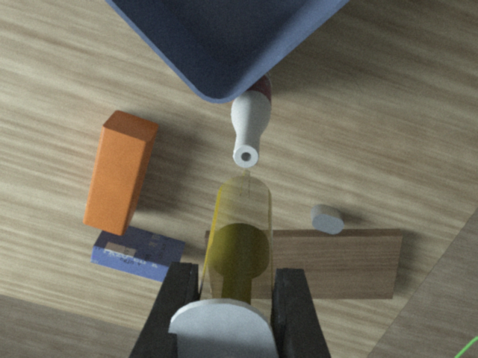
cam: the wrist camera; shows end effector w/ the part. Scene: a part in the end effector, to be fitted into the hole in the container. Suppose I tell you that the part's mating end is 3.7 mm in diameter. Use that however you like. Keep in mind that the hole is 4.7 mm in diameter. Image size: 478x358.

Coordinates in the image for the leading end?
(246, 172)
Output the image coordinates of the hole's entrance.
(246, 156)
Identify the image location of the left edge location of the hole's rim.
(240, 156)
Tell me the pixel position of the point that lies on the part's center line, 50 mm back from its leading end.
(240, 244)
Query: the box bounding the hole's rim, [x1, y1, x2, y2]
[240, 152, 251, 161]
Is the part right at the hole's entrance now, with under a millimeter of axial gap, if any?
no
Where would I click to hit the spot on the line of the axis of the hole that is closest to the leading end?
(245, 163)
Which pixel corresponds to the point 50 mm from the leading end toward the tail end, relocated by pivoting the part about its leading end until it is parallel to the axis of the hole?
(239, 244)
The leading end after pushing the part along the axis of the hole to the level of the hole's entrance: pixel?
(247, 165)
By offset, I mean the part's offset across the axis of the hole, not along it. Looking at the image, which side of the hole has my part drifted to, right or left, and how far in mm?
Right, 1.0 mm
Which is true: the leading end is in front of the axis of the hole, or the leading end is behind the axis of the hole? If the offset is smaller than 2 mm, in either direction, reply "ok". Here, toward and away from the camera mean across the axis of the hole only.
behind
